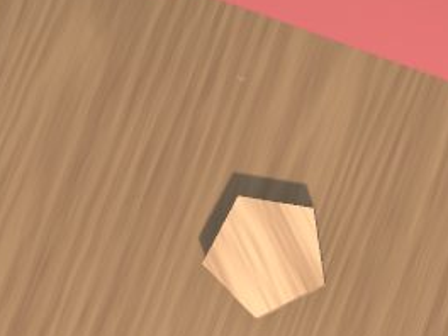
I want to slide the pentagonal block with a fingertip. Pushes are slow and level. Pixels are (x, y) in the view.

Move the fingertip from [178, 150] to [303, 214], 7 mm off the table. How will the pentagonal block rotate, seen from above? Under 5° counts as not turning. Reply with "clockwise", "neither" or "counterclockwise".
clockwise
